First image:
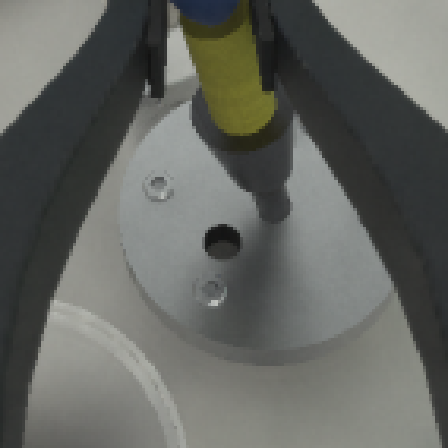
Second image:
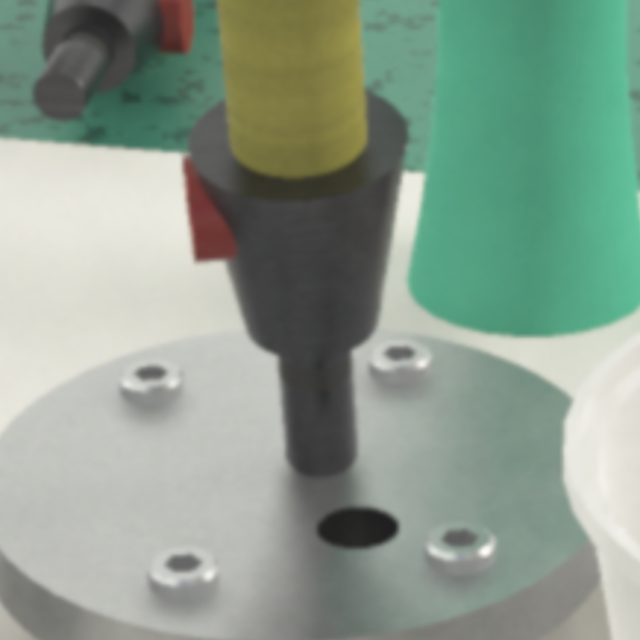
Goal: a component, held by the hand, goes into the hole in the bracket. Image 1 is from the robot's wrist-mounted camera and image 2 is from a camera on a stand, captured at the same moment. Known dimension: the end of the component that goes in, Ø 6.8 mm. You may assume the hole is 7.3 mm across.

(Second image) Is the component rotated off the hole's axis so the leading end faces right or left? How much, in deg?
Right, 2 degrees
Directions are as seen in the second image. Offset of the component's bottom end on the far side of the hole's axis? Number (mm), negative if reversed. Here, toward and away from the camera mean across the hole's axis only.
11.9
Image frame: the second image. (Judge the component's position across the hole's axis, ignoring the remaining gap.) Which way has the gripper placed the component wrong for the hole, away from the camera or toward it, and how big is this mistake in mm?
Away from the camera, 11.9 mm.
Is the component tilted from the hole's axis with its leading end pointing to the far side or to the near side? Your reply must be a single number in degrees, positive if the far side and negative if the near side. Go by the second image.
10
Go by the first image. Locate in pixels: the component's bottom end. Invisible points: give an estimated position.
(274, 208)
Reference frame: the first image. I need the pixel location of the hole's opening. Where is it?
(222, 242)
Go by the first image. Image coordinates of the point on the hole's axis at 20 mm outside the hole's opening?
(219, 184)
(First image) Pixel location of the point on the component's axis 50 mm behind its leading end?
(226, 52)
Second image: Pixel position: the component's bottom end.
(322, 455)
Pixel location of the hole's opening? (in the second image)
(357, 527)
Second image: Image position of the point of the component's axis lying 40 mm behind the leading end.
(294, 86)
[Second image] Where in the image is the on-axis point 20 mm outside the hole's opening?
(353, 326)
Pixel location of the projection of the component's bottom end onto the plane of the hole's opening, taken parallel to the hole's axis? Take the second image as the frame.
(322, 461)
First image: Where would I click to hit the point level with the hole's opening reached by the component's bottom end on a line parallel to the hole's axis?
(274, 210)
